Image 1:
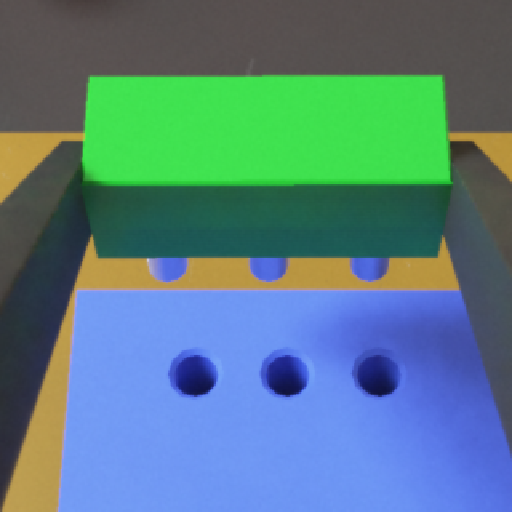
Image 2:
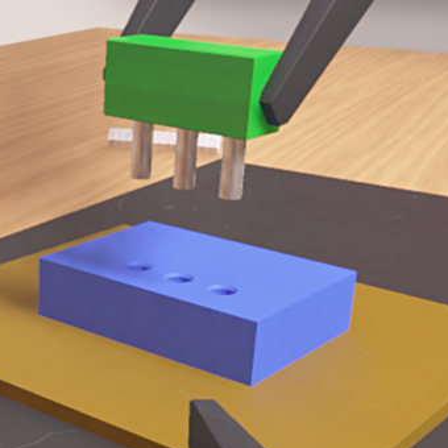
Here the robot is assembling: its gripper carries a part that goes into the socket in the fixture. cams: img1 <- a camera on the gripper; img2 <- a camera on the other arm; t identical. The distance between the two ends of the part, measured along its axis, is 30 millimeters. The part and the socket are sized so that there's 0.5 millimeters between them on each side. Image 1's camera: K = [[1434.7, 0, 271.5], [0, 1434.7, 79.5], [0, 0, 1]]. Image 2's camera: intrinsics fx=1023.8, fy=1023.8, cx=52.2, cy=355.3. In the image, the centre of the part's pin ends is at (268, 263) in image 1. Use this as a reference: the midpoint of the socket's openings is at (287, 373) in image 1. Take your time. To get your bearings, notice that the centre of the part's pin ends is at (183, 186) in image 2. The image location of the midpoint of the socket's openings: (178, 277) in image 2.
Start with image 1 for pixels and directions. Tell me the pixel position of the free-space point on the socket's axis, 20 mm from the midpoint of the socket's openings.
(289, 307)

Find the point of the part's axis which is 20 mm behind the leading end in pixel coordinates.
(267, 179)

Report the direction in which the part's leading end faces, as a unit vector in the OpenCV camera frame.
[0.01, 0.56, 0.83]

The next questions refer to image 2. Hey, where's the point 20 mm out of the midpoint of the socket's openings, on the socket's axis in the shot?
(184, 194)

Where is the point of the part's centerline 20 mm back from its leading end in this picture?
(190, 95)

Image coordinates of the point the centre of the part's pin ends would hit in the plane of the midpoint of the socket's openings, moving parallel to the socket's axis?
(176, 284)

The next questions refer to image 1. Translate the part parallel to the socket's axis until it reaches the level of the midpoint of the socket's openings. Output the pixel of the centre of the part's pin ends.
(269, 342)

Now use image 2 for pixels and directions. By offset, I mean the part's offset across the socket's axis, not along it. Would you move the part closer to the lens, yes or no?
No

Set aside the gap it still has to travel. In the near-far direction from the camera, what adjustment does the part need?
Move it farther from the camera.

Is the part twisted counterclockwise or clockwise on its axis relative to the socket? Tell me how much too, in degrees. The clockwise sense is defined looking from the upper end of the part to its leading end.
0 degrees

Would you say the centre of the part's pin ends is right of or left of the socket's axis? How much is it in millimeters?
left, 0.4 mm

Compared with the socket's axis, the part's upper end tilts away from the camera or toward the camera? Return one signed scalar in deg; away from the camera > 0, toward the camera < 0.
0
